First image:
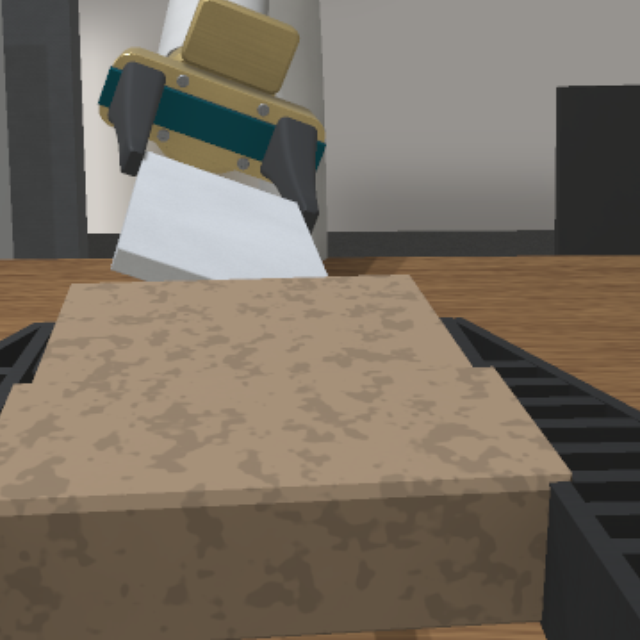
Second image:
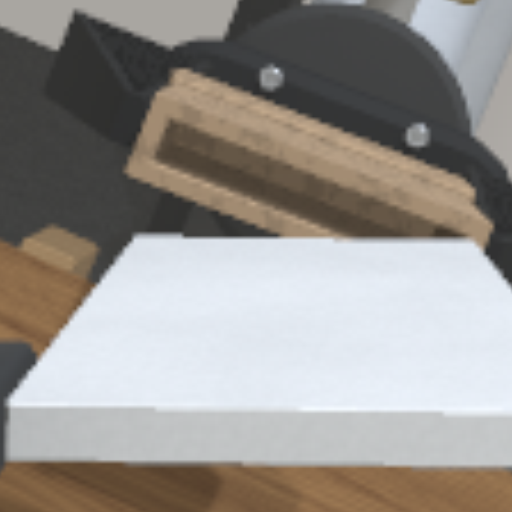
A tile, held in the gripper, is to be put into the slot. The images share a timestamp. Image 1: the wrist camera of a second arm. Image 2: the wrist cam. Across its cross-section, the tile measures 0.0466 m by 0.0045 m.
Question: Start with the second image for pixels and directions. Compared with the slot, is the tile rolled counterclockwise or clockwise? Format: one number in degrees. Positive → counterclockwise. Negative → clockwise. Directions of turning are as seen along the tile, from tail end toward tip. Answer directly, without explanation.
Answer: 21

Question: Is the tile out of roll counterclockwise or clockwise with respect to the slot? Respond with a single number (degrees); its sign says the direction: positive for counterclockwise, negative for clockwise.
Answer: 21

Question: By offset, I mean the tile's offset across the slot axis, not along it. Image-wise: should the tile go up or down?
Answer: Up

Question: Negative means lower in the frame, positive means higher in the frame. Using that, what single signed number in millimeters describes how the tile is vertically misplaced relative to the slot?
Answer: -5.0 mm

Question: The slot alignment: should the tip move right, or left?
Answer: right

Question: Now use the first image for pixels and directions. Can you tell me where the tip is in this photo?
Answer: [231, 297]

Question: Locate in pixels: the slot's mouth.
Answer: [243, 317]

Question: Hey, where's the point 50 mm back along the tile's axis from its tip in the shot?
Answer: [223, 226]

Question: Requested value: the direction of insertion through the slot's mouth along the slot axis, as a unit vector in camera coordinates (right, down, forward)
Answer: [0.08, 0.20, -0.98]

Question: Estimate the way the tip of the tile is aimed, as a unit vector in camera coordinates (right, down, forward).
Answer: [0.08, 0.20, -0.98]

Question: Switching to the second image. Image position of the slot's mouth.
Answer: [309, 199]

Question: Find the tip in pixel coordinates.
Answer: [304, 254]

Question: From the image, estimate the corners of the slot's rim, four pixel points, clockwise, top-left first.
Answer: [168, 120], [465, 237], [449, 278], [152, 161]

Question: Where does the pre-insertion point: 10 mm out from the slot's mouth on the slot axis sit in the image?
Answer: [309, 207]

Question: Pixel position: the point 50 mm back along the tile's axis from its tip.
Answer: [305, 323]

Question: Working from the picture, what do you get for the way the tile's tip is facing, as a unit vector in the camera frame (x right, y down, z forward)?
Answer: [0.01, -0.03, 1.00]

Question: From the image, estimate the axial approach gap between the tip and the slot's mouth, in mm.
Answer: 23.5 mm

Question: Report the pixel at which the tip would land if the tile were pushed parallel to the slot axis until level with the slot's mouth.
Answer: [304, 232]

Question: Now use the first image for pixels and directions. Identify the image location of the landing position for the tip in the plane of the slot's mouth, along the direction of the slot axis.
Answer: [236, 345]

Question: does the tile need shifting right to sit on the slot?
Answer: yes

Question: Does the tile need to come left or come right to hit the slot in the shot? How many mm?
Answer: Right, 1.6 mm
